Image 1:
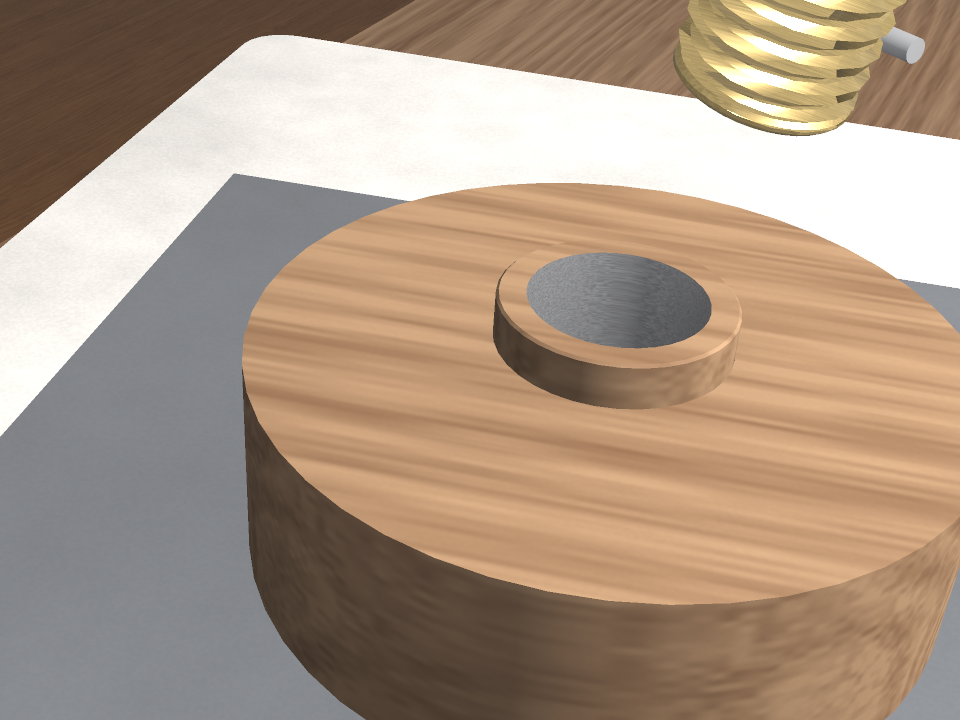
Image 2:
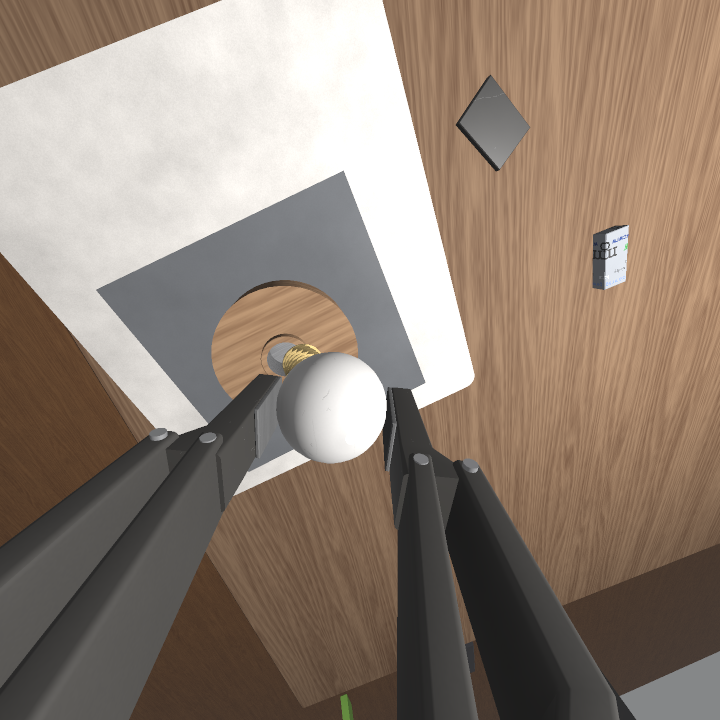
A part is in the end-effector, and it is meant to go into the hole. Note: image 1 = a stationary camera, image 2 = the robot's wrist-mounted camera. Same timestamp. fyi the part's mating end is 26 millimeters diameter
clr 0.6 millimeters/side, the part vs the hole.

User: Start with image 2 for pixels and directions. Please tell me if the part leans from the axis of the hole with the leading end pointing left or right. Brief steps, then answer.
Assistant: Leading end at (301, 362)
50 mm back along its center line: (327, 398)
If it were straight, that would be at (305, 400)
The difference has a component of 22.6 px right
At about 2.05 px/mm, that's 22.6 / 2.05 = 11.0 mm
Its back end leans asin(11.0 / 50) = 13° that way, so its leading end points left
Answer: left
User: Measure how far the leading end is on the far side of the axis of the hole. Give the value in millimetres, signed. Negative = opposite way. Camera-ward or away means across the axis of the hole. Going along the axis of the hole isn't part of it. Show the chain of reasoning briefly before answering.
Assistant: Image 2: leading end at (301, 362), hole at (286, 359)
Image 1: leading end at (759, 85), hole at (618, 297)
Let g be the gap along the axis, d the offset away from image 2's camera, and s the offset to the right in image 2
s ≈ 10.7 mm
In image 2 it looks 1.0 mm out along the axis: 0.37 g + 0.93 d - 0.06 s = 1.0
In image 1 it looks 30.8 mm out along the axis: 0.86 g - 0.42 d - 0.27 s = 30.8
Solving: g = 33.5 mm, d = -11.6 mm
Answer: -11.6
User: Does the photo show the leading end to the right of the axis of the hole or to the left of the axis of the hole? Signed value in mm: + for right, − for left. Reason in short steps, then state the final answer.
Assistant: Leading end at (301, 362), hole at (286, 359)
Gap along the axis ≈ 33.4 mm
Pushed straight in, it lands at (300, 345)
Its miss has a component of 14.7 px right
Scale that way ≈ 1.38 px/mm
Offset = 14.7 / 1.38 = 10.7 mm
Answer: 10.7
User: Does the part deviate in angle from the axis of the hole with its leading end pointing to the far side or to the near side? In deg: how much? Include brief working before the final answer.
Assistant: Leading end at (301, 362)
50 mm back along its center line: (327, 398)
If it were straight, that would be at (305, 400)
The difference has a component of 0.7 px to the far side
At about 1.79 px/mm, that's 0.7 / 1.79 = 0.4 mm
Its back end leans asin(0.4 / 50) = 0° that way
Answer: 0°
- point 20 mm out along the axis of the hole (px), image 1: (635, 174)
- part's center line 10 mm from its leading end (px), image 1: (786, 20)
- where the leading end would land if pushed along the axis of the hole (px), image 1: (722, 297)
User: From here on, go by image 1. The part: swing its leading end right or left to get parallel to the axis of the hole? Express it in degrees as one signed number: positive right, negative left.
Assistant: 11
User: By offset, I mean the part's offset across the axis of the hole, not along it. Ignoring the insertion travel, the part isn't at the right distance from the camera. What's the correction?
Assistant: Bring it closer to the camera.
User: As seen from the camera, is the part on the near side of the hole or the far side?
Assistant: far
